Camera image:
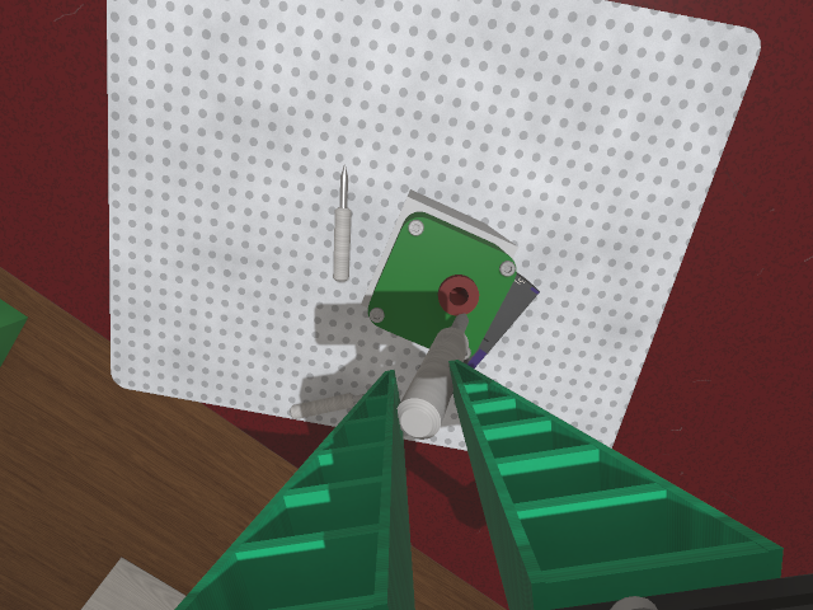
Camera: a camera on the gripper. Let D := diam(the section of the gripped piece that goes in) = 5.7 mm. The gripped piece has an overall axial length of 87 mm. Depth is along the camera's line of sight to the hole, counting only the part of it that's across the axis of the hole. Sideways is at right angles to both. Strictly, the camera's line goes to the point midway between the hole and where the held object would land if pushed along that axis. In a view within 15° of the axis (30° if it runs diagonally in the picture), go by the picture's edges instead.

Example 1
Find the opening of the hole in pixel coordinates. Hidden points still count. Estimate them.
[458, 296]

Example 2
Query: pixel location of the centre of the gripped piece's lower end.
[464, 313]

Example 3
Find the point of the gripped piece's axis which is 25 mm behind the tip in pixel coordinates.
[455, 335]

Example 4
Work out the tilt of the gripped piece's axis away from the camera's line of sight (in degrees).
21

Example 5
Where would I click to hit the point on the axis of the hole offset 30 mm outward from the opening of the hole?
[466, 317]

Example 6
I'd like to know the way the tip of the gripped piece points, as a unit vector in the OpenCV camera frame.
[0.29, -0.31, 0.91]

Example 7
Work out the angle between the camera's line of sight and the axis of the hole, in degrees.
16

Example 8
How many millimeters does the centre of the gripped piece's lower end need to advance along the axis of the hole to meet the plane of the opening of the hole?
5 mm

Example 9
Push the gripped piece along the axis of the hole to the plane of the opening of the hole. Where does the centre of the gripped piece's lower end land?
[463, 310]

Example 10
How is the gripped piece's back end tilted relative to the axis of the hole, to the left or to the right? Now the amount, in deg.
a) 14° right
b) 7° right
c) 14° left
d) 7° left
c

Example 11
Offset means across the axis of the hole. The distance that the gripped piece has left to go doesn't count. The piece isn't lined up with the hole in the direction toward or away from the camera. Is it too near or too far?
Too far

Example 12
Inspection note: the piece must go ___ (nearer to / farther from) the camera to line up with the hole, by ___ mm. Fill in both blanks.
Nearer to, 7 mm

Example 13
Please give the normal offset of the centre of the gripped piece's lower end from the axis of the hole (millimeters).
7
